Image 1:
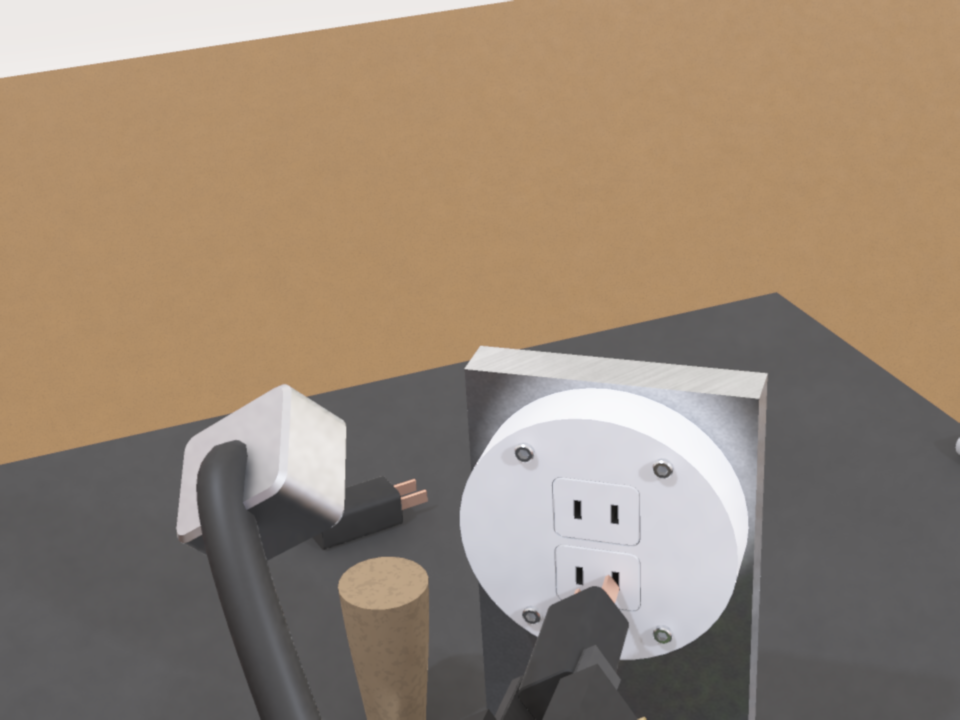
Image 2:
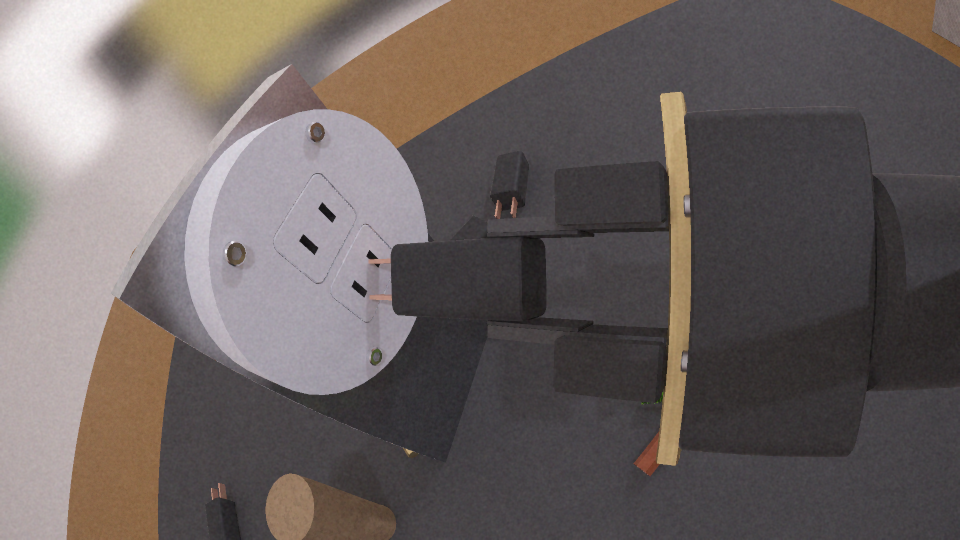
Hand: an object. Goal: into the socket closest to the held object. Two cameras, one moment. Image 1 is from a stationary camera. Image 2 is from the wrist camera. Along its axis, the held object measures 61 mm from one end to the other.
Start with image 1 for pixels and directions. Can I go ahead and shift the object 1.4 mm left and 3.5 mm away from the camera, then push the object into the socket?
No. That move goes the wrong way. Tilt the object's tail end 3 degrees left, pivoting on its tip. Roll it 34 degrees clockwise, as seen from its tail end. Shift the object 1.4 mm left and 3.5 mm toward the camera. Then guide it straight in.
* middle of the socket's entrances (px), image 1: (597, 578)
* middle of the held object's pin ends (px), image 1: (597, 588)
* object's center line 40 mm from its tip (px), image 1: (574, 660)
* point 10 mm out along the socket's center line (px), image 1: (590, 595)
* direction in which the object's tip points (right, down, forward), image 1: [0.25, -0.46, 0.85]
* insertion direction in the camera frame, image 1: [0.31, -0.45, 0.84]
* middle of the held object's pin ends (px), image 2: (374, 279)
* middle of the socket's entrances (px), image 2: (366, 273)
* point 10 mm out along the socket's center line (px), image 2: (386, 274)
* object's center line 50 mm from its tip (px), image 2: (498, 278)
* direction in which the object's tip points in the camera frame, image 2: [-0.88, 0.03, 0.47]
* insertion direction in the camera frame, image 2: [-0.87, -0.02, 0.50]
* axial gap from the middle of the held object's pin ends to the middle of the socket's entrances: 0.6 mm
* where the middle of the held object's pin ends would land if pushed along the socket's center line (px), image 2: (373, 279)
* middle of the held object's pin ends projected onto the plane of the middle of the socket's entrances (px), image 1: (598, 587)
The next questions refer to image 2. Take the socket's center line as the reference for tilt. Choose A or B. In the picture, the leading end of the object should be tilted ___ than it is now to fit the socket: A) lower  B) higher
B
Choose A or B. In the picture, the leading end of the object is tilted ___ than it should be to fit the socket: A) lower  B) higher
A
